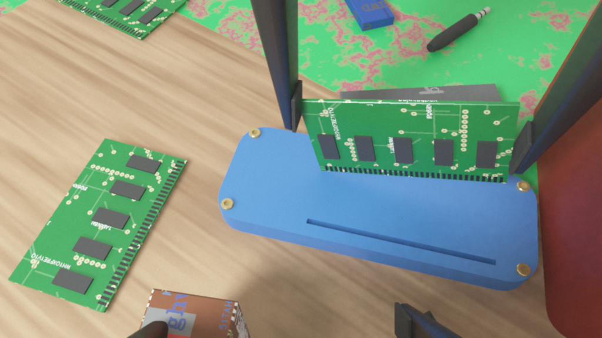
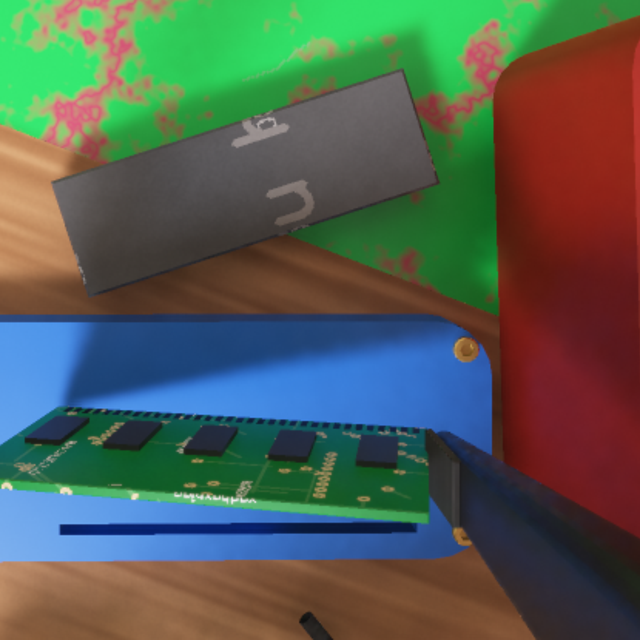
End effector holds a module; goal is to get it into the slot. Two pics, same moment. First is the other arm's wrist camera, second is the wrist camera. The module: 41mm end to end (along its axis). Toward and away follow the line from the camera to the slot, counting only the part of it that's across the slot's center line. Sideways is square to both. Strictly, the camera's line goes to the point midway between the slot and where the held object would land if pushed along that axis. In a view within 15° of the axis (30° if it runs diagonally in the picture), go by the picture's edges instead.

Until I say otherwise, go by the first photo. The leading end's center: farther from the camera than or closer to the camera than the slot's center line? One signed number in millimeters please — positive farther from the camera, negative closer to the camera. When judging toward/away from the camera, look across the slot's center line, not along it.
24

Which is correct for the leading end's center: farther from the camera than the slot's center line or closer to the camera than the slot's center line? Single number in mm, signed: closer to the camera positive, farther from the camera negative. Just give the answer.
-24

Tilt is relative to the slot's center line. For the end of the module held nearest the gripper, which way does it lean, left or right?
left

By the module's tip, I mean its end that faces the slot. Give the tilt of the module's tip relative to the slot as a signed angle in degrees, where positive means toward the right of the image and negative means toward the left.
+13°
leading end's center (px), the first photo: (408, 175)
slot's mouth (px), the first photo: (398, 241)
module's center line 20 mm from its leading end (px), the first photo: (404, 143)
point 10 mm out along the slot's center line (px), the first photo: (403, 229)
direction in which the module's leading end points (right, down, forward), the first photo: [0.23, 0.59, 0.77]
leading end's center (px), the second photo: (234, 420)
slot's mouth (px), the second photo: (238, 528)
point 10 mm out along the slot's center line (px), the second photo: (240, 549)
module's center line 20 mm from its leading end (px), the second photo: (211, 453)
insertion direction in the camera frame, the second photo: [-0.02, -0.01, 1.00]
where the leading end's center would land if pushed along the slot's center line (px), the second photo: (233, 407)
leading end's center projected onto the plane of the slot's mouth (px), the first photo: (404, 187)

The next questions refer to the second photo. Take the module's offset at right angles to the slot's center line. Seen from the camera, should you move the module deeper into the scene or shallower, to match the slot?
Deeper

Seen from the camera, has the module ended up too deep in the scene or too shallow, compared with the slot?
Too shallow

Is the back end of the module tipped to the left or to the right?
left
